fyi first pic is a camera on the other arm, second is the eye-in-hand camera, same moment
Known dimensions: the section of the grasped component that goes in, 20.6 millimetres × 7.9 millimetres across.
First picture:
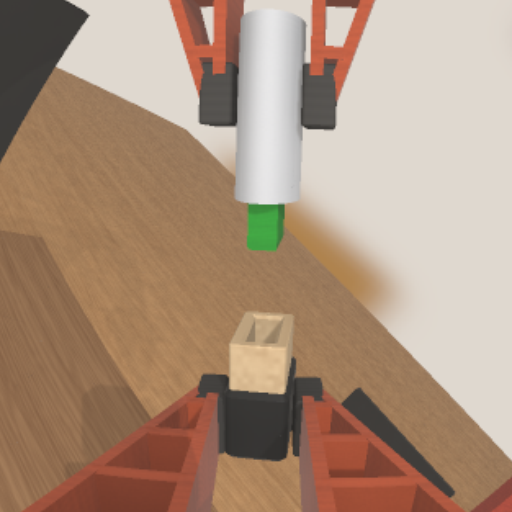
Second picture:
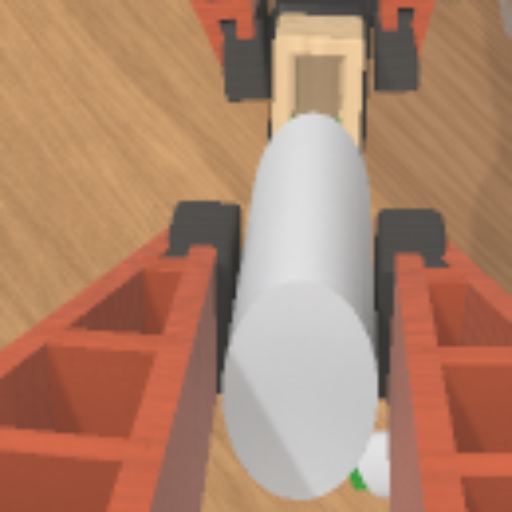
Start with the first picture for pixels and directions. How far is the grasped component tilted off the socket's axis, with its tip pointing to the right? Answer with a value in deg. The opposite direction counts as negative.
0
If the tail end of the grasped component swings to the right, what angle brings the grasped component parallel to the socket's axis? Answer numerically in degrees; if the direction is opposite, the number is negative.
0
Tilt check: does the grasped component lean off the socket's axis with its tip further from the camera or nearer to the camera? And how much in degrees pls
0°
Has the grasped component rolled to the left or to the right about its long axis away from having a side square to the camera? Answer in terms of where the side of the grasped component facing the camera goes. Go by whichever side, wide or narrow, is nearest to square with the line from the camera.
left
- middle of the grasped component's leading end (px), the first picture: (266, 243)
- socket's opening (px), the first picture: (264, 328)
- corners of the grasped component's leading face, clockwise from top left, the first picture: (258, 236), (282, 237), (276, 251), (248, 249)
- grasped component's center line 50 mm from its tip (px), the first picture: (272, 67)
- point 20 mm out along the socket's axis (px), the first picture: (265, 263)
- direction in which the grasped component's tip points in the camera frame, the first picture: [-0.03, 0.97, 0.26]
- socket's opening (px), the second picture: (316, 113)
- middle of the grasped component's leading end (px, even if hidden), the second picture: (313, 172)
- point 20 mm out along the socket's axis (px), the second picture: (314, 158)
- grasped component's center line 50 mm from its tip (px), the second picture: (303, 338)
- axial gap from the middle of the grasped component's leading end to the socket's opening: 25.9 mm
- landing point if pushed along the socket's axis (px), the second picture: (316, 113)
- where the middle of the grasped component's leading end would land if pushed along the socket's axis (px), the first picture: (264, 328)
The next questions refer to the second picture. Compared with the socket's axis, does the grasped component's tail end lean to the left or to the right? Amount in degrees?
0°
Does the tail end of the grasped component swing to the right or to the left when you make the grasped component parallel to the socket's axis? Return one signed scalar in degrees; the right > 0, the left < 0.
0
